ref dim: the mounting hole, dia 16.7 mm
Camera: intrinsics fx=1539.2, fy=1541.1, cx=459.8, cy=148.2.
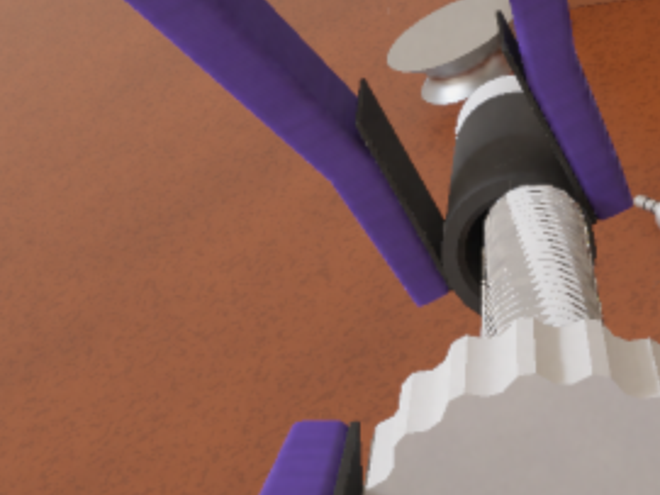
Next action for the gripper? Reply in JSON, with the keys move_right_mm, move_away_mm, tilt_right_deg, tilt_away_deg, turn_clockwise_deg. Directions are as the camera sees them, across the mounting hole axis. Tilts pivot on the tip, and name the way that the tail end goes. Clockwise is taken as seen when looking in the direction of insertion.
{"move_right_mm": -2.6, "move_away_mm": 3.3, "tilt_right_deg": 0, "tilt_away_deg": 0, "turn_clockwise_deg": 0}
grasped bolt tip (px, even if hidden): [535, 232]
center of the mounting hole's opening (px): [518, 253]
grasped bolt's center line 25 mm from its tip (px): [539, 290]
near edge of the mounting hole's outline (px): [516, 201]
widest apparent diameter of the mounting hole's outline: 109 px
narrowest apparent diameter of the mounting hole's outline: 103 px
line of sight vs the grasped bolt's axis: 19°
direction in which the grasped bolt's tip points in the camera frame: [0.02, -0.27, 0.96]
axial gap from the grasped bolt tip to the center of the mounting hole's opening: 0.2 mm
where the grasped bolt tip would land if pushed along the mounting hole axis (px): [535, 231]
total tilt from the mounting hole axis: 1°
